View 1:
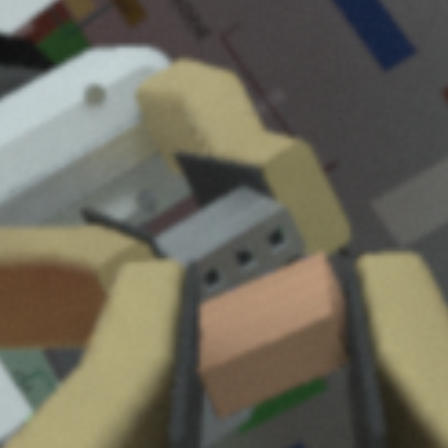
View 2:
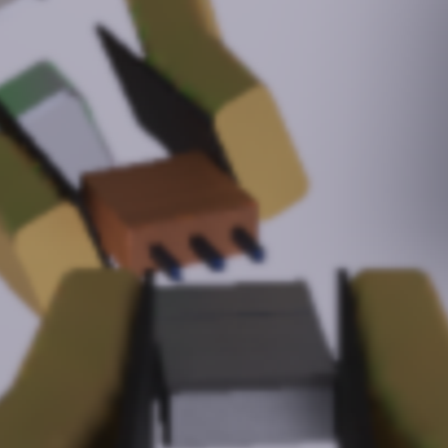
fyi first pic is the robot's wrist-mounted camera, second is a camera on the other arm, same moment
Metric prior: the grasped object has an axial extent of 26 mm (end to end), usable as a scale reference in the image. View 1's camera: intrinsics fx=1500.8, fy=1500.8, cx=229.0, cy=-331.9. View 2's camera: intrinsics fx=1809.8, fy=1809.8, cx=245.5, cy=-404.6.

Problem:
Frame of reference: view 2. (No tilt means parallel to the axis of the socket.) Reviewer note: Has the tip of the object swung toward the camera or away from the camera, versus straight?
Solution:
The tip has swung 7° away from the camera.
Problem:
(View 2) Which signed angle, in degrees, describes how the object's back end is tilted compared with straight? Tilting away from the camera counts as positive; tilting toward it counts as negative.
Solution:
-7°
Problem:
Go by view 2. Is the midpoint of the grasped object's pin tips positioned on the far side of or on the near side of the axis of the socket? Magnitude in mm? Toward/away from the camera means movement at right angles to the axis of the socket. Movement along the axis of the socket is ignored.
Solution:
0.0 mm
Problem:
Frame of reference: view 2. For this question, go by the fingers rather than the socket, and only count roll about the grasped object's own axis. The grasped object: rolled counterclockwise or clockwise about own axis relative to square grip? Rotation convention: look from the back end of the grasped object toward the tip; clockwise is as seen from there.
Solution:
counterclockwise
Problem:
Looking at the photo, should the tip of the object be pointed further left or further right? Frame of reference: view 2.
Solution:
It should be pointed further left.
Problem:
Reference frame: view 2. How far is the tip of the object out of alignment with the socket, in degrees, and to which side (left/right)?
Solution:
16 degrees, right
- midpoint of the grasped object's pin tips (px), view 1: (271, 277)
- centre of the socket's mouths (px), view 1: (245, 258)
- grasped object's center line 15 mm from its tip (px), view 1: (273, 326)
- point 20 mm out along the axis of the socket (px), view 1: (284, 286)
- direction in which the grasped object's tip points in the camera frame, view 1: [0.01, 0.02, 1.00]
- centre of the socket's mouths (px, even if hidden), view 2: (229, 313)
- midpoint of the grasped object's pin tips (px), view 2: (219, 265)
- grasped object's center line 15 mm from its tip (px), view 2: (171, 216)
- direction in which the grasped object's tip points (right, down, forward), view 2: [0.39, 0.06, -0.92]
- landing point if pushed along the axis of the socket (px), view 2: (229, 313)
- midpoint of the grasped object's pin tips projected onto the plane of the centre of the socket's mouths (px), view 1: (245, 258)
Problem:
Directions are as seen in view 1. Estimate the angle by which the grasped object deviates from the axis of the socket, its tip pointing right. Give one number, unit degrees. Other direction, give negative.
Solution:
14
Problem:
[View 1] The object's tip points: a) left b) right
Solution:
b
